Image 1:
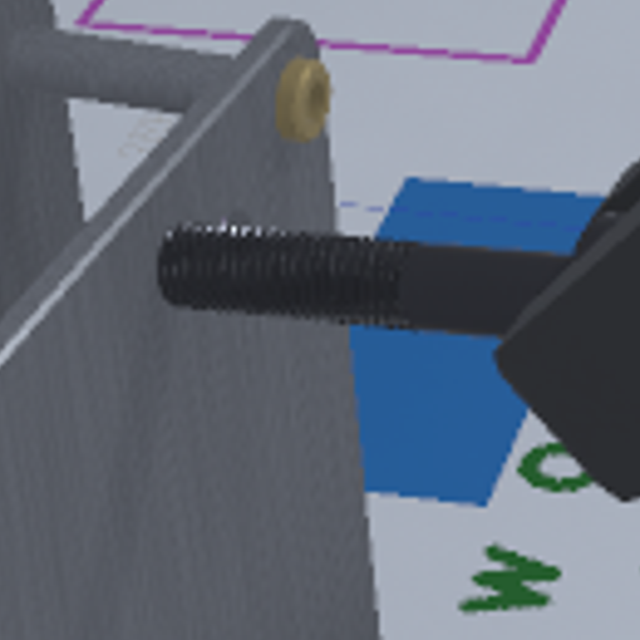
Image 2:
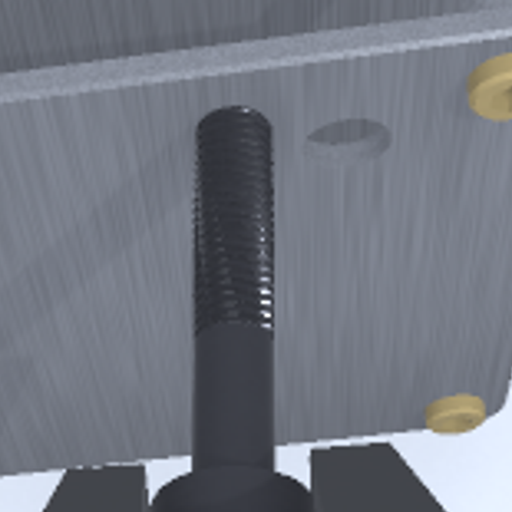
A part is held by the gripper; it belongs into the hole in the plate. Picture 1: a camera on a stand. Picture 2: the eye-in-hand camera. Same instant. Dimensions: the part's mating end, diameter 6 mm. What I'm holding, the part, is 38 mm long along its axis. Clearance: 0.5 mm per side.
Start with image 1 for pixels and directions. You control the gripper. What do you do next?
Swing the part's tail end 4.4 degrees down in the image and 9.1 degrees away from the camera, pivoting on its tip. Move the part 1.2 mm up in the image and 9.8 mm away from the camera. Then slide it straight in.
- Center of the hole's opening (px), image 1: (232, 257)
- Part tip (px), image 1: (179, 265)
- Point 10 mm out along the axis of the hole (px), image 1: (359, 279)
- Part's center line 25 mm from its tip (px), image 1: (497, 293)
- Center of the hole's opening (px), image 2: (346, 144)
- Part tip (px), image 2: (233, 131)
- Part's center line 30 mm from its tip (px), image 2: (233, 474)
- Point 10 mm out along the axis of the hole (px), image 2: (360, 259)
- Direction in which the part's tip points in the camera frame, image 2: [0.03, -0.91, 0.41]
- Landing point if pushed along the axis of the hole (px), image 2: (233, 123)
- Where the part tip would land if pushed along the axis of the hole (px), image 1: (171, 263)

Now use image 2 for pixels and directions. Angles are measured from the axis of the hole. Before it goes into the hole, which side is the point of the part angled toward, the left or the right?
It's angled toward the right.
